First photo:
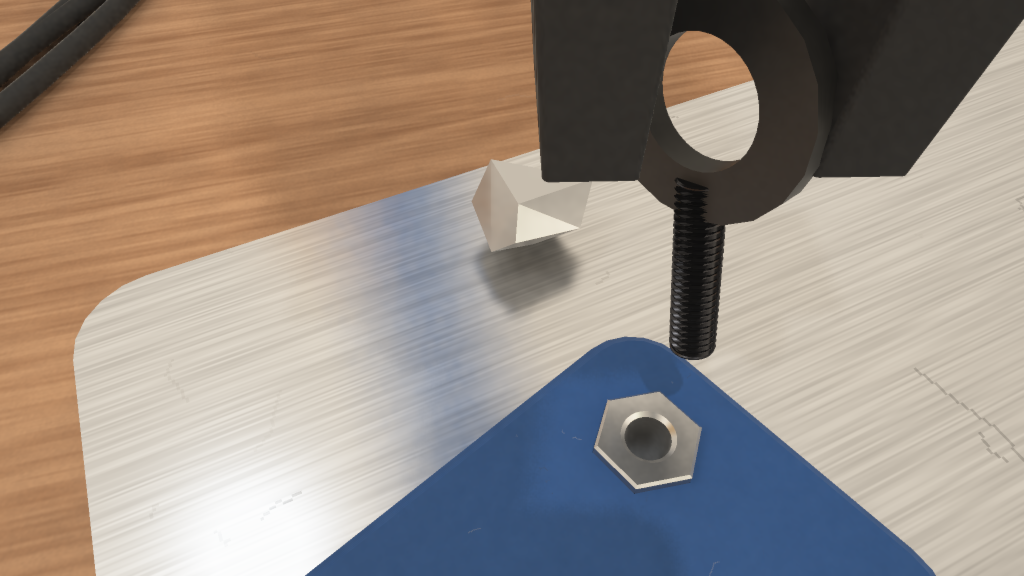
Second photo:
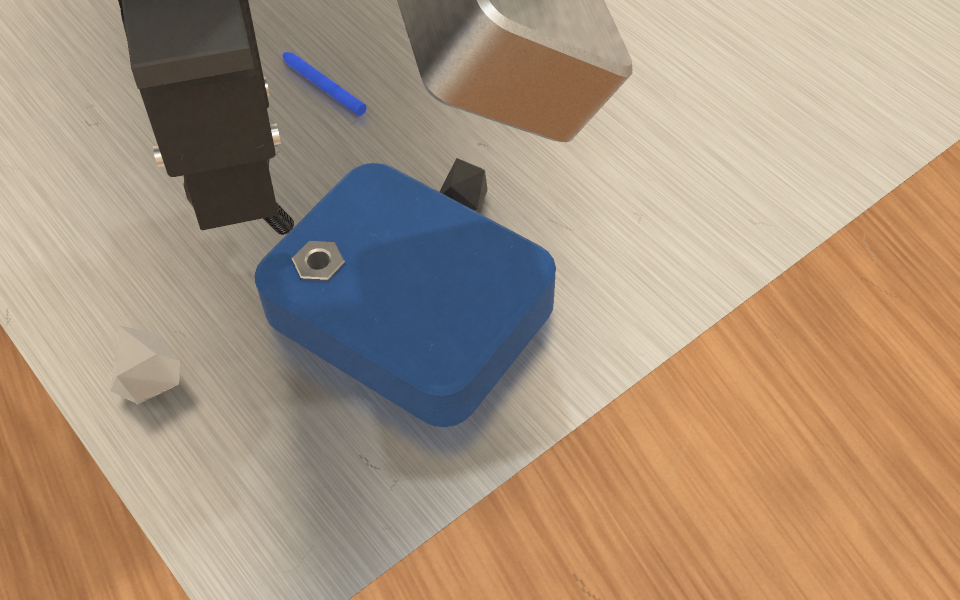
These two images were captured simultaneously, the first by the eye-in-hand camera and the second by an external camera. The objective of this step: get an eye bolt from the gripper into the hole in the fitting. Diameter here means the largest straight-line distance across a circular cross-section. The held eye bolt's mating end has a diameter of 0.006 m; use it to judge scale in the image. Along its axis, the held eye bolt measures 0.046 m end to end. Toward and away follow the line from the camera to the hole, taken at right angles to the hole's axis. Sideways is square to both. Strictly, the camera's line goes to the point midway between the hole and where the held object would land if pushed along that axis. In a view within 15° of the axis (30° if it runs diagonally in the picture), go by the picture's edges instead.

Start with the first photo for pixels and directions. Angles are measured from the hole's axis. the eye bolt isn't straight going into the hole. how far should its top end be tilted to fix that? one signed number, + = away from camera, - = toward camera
-14°
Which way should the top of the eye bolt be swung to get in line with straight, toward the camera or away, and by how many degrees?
Toward the camera, 14°
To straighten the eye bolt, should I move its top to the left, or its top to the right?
Top to the right
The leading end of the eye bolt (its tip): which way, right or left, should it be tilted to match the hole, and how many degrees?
Left, 13°
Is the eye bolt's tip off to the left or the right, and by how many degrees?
The right, 13°
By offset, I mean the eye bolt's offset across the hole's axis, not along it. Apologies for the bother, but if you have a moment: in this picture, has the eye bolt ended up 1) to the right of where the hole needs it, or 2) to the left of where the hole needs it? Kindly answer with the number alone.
1
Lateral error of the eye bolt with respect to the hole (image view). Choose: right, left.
Right
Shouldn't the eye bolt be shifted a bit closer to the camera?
Yes
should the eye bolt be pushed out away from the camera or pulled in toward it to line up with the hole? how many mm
pulled in toward the camera, 8.3 mm
